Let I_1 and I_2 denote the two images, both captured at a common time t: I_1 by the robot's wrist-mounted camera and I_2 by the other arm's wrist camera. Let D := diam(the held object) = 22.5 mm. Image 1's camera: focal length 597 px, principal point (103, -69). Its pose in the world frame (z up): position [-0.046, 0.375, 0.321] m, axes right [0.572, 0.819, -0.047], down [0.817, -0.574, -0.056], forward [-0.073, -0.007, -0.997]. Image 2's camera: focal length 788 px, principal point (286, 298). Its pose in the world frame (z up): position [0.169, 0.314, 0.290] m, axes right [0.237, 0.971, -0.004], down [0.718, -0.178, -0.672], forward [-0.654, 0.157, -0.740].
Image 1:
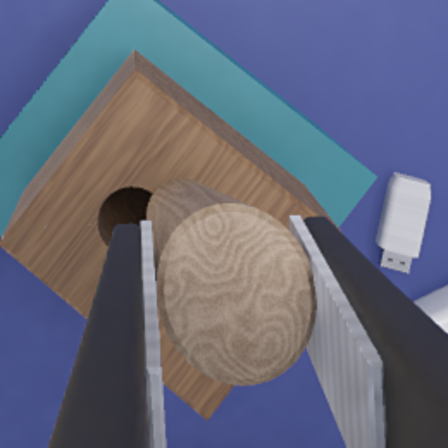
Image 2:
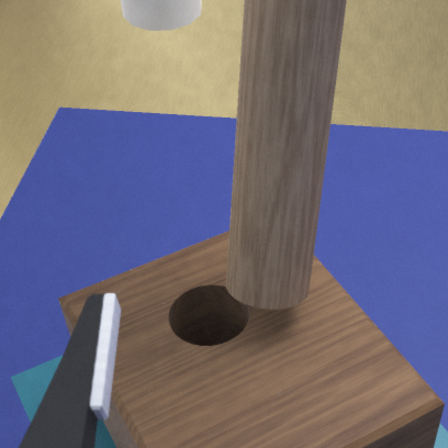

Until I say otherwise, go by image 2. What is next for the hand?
Swing the held object's back end 7° to the left and 16° toward the viewer, pivoting on its leading end. Shift the held object 16 mm to the left and 2 mm away from the viewer. Then guide it straight in.

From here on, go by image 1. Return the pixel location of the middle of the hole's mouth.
(132, 222)

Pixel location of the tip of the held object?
(183, 217)

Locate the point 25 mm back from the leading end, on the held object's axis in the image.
(189, 227)

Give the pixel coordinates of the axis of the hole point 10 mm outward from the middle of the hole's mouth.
(132, 236)

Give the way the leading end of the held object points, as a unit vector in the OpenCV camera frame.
[0.05, 0.35, 0.93]

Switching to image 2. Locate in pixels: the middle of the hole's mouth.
(209, 314)

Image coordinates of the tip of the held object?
(267, 290)

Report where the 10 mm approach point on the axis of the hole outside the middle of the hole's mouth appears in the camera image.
(206, 290)

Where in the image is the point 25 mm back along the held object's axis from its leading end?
(275, 206)

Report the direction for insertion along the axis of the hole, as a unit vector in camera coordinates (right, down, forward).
[0.00, 0.67, 0.74]

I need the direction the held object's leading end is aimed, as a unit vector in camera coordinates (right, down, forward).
[-0.10, 0.85, 0.52]

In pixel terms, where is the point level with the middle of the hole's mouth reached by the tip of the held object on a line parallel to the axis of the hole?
(268, 314)

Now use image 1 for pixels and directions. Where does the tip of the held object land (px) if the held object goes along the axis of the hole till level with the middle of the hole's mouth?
(180, 204)

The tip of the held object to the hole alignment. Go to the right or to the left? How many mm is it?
Left, 16 mm

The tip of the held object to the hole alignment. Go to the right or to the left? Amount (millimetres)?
Left, 16 mm
